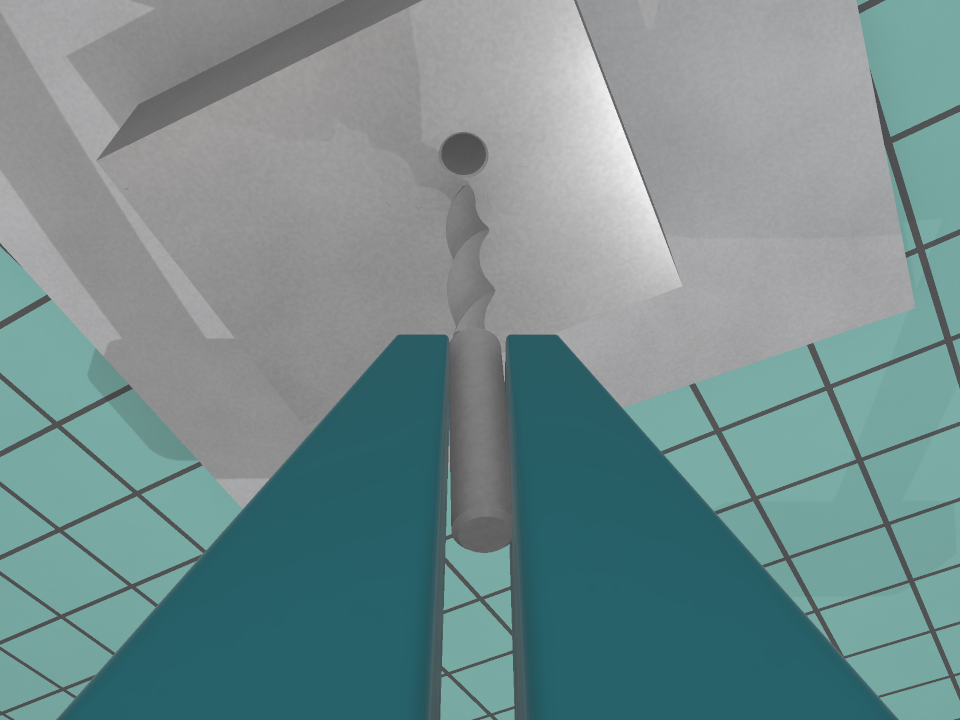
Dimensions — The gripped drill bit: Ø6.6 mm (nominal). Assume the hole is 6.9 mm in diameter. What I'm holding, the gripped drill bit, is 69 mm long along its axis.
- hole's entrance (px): (463, 155)
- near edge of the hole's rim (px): (463, 134)
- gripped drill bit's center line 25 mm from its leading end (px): (471, 290)
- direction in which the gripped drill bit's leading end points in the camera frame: [-0.04, -0.62, 0.79]
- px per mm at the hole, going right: 6.5
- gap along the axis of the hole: 1.1 mm
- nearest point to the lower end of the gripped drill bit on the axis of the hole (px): (463, 158)
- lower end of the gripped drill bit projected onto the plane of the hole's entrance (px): (466, 200)

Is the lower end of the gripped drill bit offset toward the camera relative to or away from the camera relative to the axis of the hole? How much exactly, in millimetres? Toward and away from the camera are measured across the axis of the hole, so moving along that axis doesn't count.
7.7 mm away

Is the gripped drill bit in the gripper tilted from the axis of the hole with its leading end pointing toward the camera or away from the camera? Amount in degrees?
0 deg

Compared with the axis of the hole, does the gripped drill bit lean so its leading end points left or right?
left

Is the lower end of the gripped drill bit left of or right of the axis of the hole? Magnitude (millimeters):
0.4 mm right
